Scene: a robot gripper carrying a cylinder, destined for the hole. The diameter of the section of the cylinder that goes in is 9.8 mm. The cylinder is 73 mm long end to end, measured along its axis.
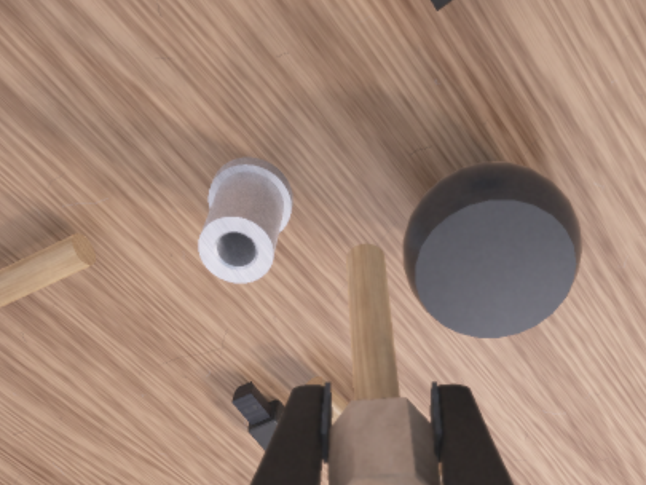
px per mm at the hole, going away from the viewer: 3.4
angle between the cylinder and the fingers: 11°
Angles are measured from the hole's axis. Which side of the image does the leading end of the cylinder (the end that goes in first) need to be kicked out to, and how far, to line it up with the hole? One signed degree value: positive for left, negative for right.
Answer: -7°
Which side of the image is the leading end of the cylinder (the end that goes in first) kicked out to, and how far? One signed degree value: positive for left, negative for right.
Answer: 7°
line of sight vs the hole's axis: 32°
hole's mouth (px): (236, 251)
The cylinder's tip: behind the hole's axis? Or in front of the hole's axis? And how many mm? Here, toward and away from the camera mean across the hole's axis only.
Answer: in front, 8 mm
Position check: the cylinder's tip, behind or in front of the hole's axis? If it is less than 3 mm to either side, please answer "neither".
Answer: in front
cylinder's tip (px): (365, 259)
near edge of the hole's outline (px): (238, 233)
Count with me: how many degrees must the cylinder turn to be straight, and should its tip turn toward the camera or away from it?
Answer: 8 degrees, away from the camera.
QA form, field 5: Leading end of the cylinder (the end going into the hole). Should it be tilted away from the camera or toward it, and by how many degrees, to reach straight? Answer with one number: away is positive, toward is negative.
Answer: 8°
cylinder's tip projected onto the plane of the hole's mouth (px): (366, 247)
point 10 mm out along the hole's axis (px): (229, 271)
